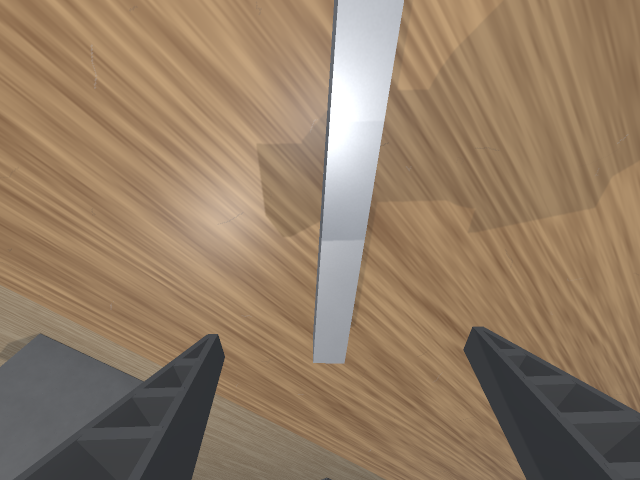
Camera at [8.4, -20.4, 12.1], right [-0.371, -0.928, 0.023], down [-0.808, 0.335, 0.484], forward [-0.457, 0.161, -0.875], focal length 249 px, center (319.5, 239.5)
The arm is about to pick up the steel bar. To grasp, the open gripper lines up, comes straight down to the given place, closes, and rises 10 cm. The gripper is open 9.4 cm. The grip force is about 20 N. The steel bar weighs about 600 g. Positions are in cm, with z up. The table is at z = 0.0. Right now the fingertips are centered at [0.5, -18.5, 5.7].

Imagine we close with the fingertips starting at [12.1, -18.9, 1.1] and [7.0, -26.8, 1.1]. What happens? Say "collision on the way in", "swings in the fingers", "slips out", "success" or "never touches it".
swings in the fingers
